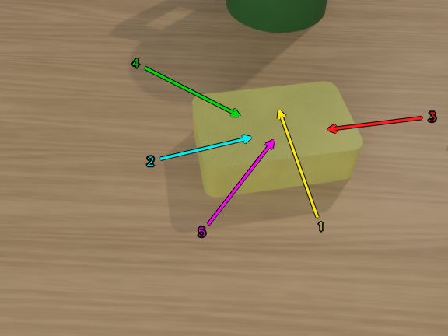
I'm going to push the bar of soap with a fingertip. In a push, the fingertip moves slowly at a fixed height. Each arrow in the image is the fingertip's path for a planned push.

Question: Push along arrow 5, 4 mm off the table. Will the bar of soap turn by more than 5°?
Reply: Yes.
